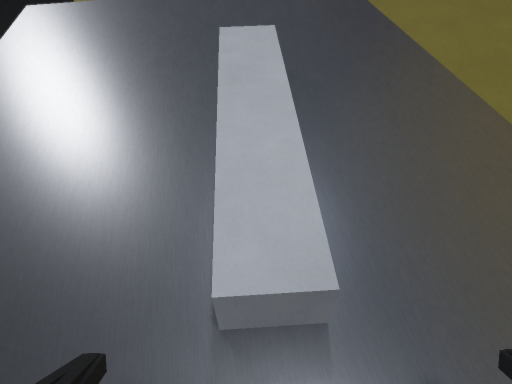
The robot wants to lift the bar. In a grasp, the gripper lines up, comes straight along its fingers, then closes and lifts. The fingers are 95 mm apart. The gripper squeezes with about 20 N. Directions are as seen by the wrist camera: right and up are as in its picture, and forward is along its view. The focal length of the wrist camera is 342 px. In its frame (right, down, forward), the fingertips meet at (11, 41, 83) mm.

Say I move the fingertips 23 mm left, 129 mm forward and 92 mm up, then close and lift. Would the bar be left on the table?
No

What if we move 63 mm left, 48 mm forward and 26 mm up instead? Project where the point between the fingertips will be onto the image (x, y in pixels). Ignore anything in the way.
(121, 230)

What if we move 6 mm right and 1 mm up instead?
(325, 357)

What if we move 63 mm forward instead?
(281, 287)

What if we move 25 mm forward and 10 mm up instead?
(291, 289)

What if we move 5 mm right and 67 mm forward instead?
(292, 285)
